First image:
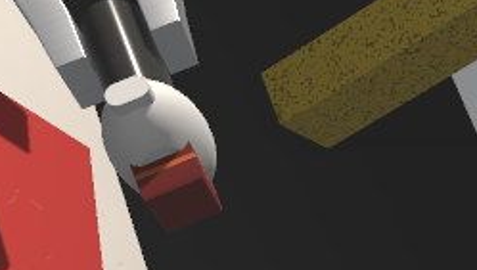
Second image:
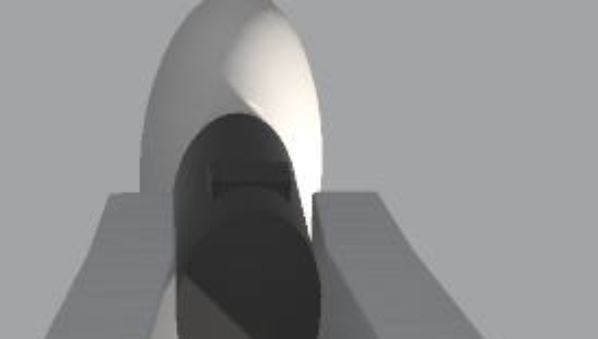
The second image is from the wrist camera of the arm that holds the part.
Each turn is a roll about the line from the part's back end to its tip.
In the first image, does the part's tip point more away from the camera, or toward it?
toward
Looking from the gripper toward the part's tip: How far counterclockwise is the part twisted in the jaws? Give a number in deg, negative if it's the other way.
-2
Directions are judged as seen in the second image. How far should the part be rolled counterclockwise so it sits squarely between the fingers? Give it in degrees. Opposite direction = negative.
+2
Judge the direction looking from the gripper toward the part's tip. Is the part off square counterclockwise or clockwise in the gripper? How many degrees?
2° clockwise
